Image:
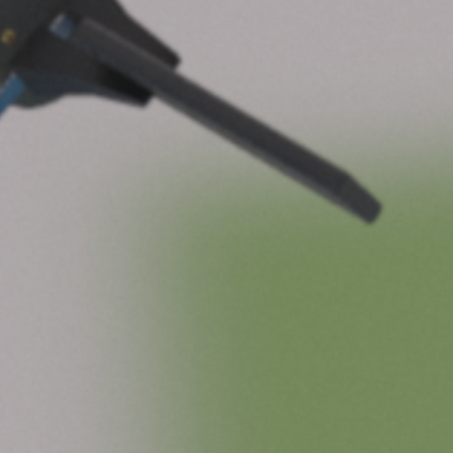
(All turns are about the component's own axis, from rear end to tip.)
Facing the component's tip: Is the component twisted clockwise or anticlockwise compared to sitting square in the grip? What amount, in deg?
Anticlockwise, 12.1 degrees
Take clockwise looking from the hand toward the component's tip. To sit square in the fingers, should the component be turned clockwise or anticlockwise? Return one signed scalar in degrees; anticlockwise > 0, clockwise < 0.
12.1
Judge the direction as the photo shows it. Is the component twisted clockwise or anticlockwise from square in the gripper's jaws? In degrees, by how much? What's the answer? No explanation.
Anticlockwise, 12.1 degrees
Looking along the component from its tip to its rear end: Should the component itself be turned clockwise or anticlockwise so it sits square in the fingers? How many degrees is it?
Clockwise, 12.1 degrees
